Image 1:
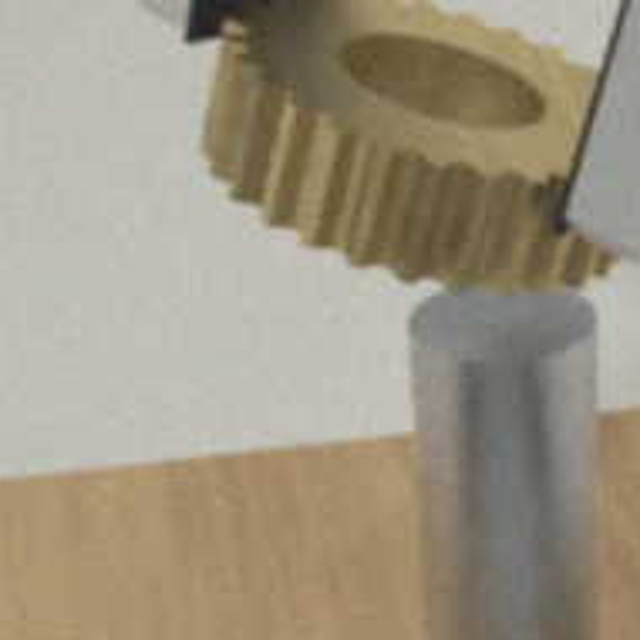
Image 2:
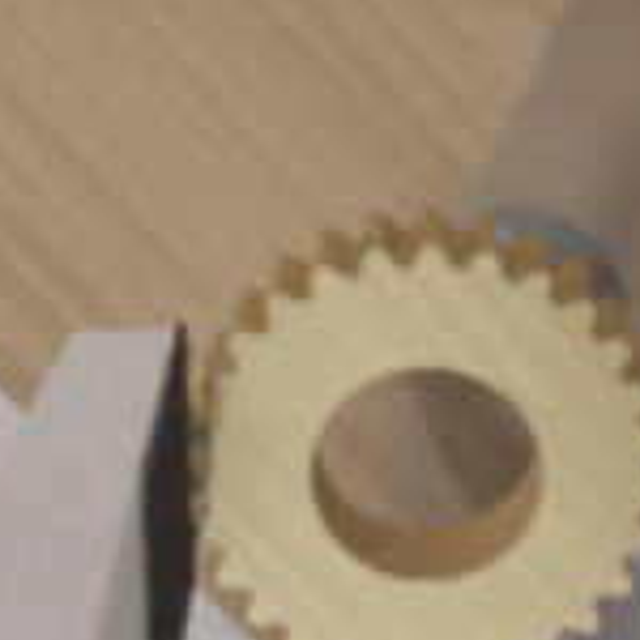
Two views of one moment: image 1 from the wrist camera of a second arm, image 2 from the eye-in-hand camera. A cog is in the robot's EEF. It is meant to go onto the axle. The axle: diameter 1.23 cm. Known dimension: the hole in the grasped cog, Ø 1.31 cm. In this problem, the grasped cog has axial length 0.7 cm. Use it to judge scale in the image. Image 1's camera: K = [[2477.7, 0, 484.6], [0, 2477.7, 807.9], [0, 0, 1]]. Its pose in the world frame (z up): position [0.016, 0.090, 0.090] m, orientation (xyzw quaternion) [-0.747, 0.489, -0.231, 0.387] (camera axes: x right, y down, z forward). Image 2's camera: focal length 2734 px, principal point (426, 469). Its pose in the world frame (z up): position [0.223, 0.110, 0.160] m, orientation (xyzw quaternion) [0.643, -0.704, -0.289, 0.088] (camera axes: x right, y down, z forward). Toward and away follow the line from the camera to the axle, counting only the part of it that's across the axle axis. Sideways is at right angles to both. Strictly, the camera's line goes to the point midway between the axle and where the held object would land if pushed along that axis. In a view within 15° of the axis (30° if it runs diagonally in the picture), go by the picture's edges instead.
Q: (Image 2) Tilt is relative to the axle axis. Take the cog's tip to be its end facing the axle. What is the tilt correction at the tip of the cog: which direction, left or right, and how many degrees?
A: Right, 9.6°

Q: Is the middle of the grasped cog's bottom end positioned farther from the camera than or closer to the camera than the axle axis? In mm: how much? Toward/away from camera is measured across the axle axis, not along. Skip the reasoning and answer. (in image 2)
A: 5 mm farther

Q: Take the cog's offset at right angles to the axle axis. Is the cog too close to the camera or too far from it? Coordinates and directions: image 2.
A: Too far

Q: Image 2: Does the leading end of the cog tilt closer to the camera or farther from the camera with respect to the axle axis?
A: farther

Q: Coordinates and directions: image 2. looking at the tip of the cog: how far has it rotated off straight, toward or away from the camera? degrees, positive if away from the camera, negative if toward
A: +14.3°
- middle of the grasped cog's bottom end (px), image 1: (413, 192)
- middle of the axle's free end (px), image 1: (502, 319)
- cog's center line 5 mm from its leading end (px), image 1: (433, 116)
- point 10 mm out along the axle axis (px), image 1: (497, 171)
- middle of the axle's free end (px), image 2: (524, 298)
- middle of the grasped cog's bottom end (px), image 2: (426, 426)
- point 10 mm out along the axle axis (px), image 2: (485, 380)
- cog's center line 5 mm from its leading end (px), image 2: (426, 460)
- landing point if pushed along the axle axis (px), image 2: (464, 348)
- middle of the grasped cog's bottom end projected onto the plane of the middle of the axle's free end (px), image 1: (420, 330)

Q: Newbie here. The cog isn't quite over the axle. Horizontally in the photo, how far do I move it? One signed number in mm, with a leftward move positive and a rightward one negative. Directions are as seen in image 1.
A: -5 mm

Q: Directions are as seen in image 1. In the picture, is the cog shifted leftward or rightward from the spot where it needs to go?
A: It's shifted leftward.
